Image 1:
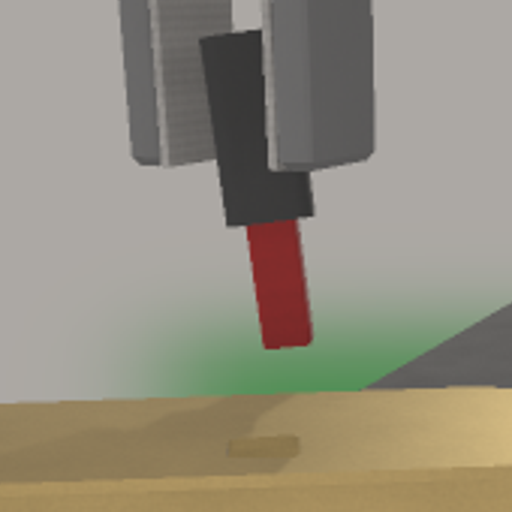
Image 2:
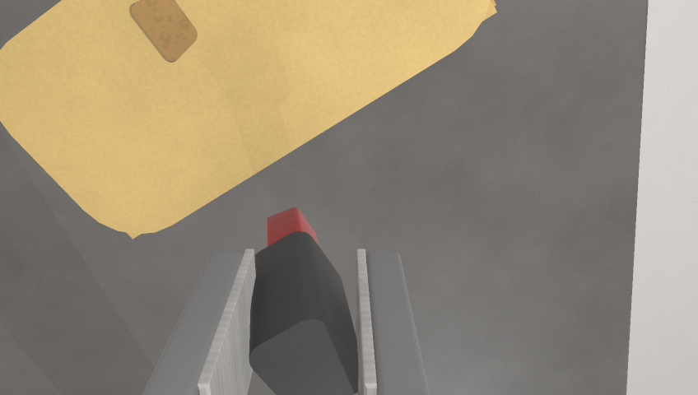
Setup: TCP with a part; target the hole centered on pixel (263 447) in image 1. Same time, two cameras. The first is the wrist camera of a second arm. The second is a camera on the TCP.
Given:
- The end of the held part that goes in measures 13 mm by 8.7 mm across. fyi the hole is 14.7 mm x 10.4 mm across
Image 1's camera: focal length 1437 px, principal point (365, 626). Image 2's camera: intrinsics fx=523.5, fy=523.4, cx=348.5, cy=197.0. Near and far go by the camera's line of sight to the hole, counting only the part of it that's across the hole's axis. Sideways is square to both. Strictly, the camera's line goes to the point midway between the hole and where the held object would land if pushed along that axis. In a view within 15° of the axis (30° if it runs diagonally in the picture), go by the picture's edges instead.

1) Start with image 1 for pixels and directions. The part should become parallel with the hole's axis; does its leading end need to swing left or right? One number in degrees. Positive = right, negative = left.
-5
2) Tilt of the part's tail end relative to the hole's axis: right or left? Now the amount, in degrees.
5° left
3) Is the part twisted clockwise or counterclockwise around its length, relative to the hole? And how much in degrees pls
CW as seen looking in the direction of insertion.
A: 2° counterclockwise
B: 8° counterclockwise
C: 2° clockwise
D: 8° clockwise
C
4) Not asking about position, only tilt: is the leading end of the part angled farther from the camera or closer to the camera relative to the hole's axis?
closer
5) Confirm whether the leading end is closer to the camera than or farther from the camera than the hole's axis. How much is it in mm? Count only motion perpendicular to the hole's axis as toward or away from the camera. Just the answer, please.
56.1 mm farther
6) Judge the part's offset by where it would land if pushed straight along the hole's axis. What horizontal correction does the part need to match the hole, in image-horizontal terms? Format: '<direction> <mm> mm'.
left 4.9 mm
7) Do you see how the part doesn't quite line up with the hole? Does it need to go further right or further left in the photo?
It needs to go further left.
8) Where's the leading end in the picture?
(289, 344)
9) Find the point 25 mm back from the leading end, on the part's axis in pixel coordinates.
(268, 199)
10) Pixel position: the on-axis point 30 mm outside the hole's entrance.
(251, 230)
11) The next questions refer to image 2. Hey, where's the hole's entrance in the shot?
(165, 25)
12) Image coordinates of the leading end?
(292, 228)
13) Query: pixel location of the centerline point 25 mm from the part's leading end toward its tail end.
(299, 283)
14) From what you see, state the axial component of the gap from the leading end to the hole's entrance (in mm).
5.8
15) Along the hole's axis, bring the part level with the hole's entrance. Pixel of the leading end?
(293, 218)
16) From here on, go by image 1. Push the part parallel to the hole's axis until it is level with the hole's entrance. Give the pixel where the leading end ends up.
(290, 376)
